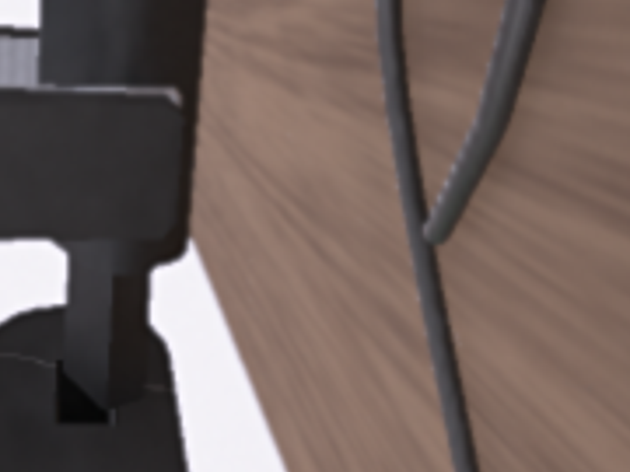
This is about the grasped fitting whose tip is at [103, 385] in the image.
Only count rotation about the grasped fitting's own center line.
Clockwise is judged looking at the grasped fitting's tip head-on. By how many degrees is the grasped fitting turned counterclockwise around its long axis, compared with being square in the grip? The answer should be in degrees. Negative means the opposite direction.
-32
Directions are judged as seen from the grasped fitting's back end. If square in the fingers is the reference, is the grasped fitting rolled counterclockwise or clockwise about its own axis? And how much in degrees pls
counterclockwise, 32 degrees
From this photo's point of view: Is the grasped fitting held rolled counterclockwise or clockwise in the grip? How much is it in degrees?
counterclockwise, 32 degrees
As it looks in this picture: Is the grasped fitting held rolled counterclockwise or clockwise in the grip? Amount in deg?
counterclockwise, 32 degrees
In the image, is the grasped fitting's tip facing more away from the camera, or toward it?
away
